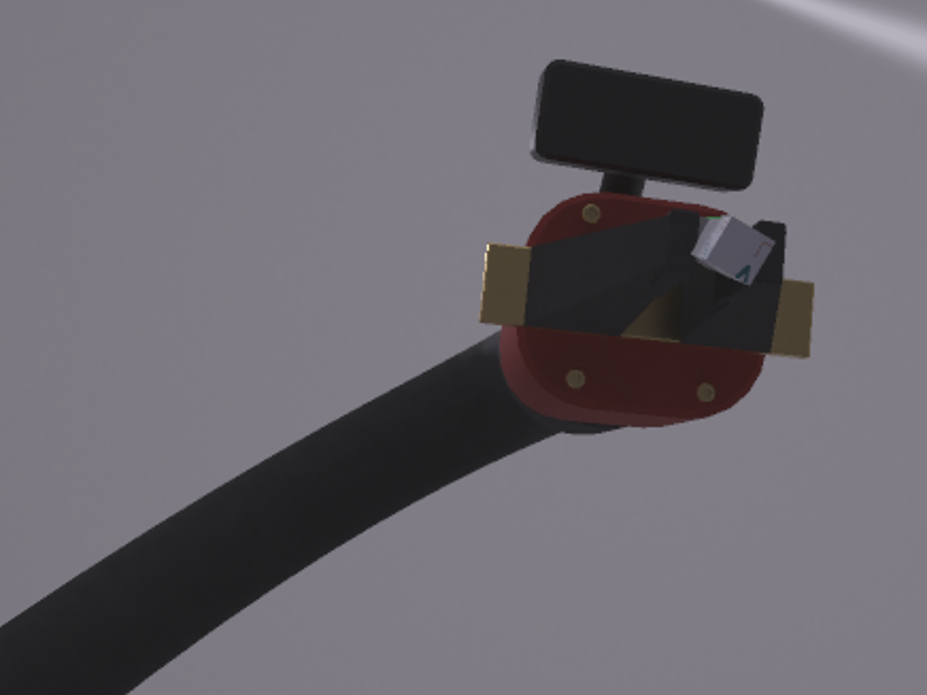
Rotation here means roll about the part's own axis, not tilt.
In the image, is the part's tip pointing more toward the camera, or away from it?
Toward
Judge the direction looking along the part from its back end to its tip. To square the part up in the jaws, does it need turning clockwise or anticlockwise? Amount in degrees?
23° clockwise
